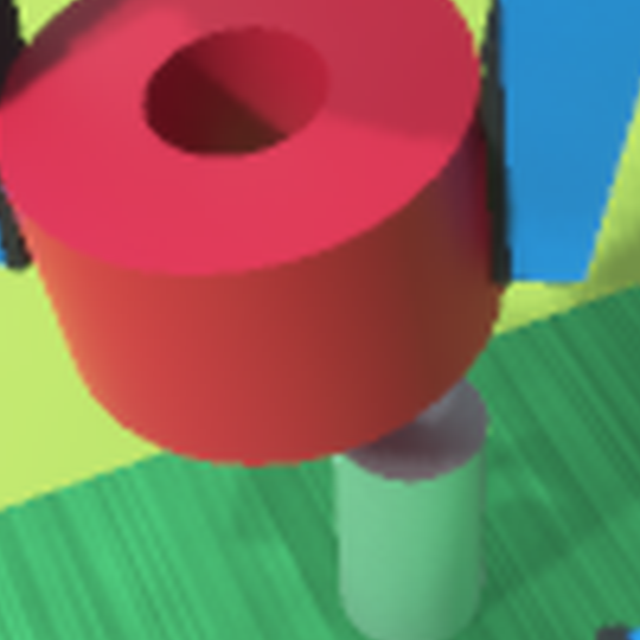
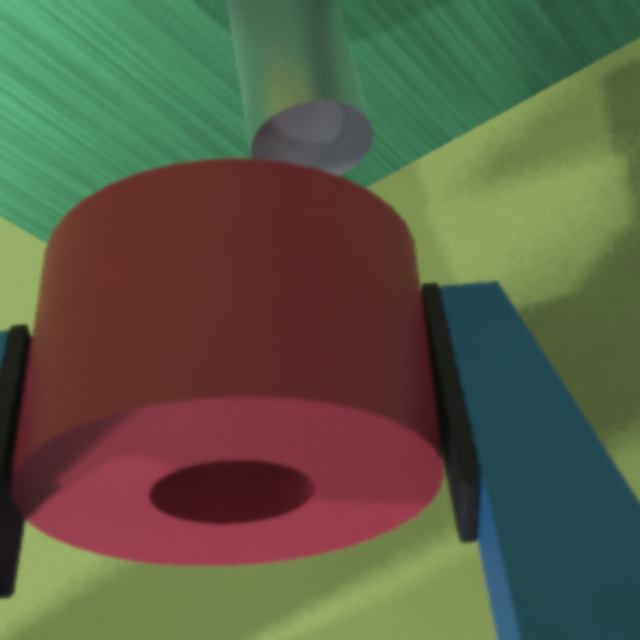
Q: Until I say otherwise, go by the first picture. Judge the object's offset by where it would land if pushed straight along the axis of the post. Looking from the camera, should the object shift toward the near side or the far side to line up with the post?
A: Near side

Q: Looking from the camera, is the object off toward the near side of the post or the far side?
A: Far side

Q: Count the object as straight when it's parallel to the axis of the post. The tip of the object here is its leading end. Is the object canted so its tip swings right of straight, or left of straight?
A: Right

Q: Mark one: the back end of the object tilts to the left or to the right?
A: left

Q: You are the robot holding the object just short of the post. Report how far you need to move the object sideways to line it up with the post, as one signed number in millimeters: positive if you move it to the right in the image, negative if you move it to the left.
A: +9.7 mm

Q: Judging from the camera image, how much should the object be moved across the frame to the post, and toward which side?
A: 9.7 mm toward the right
